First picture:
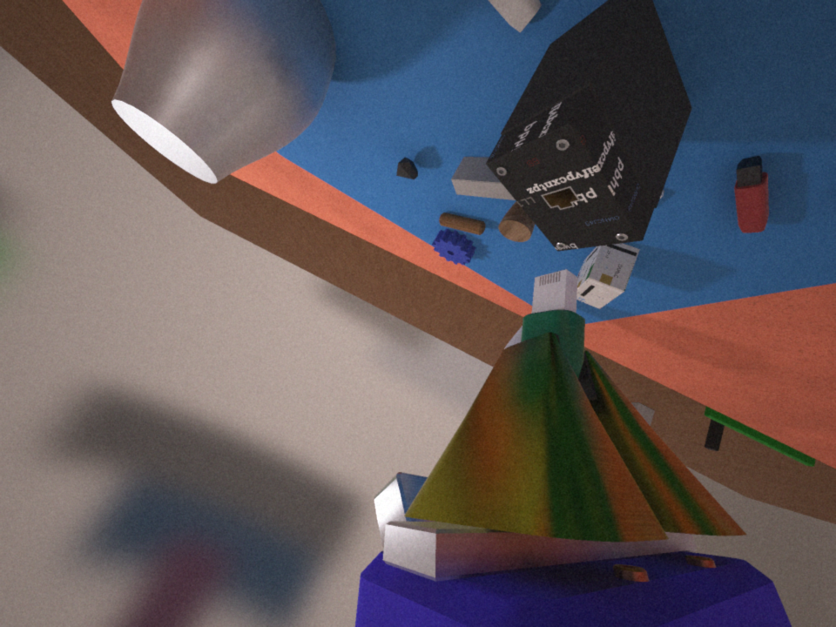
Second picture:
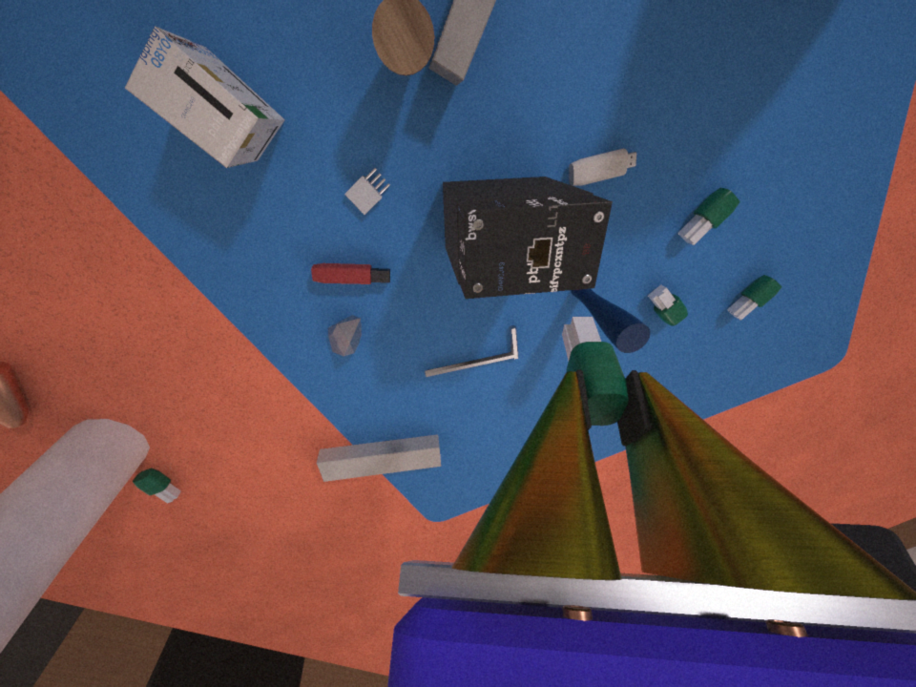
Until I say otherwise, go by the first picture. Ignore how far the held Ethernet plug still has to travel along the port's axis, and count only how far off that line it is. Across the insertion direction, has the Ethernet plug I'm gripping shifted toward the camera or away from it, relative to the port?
It has shifted toward the camera.
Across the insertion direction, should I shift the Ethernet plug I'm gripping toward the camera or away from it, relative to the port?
I should shift it away from the camera.
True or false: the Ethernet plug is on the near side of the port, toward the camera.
True
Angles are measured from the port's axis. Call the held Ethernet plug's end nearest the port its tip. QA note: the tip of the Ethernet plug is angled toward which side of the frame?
Left
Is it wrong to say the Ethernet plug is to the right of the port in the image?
No
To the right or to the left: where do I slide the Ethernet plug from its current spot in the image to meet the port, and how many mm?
To the left, 10 mm
